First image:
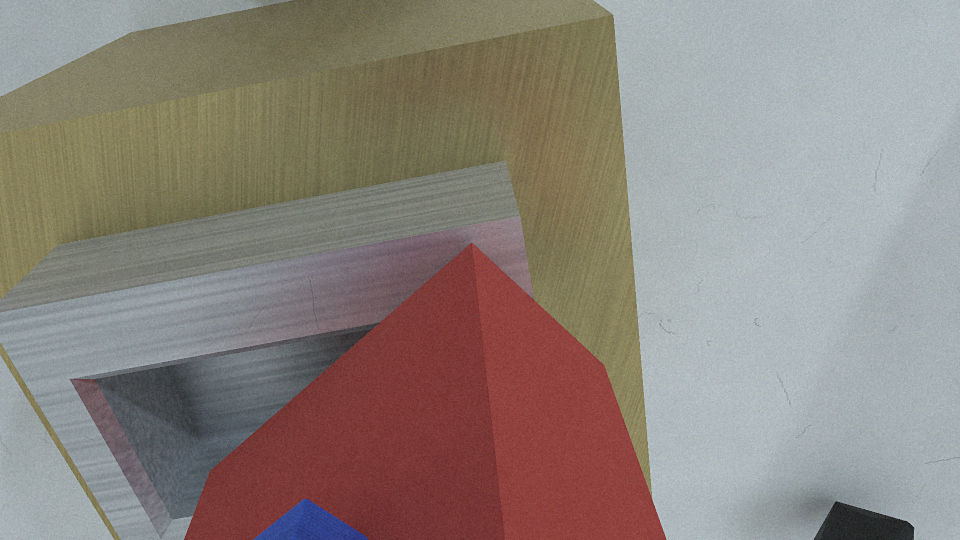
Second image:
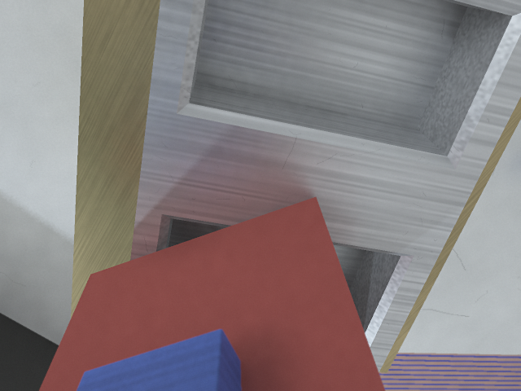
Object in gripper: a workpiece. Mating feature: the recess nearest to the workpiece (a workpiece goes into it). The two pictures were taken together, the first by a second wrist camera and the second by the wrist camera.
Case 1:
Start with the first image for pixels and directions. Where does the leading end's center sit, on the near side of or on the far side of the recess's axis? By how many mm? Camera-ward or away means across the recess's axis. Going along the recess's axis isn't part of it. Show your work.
The first image: leading end at (402, 419), recess at (313, 430)
The second image: leading end at (223, 281), recess at (276, 290)
Let g be the gap along the axis, d the offset away from the first image's camera, and s the offset to the right in the first image
s ≈ 13.1 mm
In the first image it looks -3.9 mm out along the axis: 0.67 g + 0.74 d - 0.06 s = -3.9
In the second image it looks -3.9 mm out along the axis: 0.66 g - 0.57 d - 0.49 s = -3.9
Solving: g = 0.1 mm, d = -4.3 mm
Answer: 4.3 mm to the near side

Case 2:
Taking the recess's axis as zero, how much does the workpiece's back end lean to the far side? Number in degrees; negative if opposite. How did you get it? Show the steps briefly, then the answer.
If it were straight, the workpiece would be seen about 40° from end-on
It's seen about 40° from end-on
Its back end leans 40 - 40 = 0°
Answer: 0

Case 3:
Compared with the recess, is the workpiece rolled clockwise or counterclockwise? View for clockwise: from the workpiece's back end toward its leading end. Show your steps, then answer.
Across its leading end, its midline runs from (330, 365) to (466, 467)
Matched to the recess, that would run from (379, 342) to (422, 486)
So it's rolled about 33° counterclockwise
Answer: Counterclockwise
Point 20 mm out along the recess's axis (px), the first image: (290, 535)
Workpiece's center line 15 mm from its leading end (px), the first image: (398, 492)
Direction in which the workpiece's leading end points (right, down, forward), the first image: [-0.06, -0.48, 0.88]
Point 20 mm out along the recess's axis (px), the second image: (285, 353)
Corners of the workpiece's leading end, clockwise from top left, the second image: (90, 274), (316, 196), (347, 288), (146, 352)
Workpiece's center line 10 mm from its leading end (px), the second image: (222, 310)
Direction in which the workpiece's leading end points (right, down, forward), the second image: [-0.06, -0.48, 0.88]
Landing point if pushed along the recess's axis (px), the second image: (223, 281)
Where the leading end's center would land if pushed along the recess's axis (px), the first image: (402, 418)
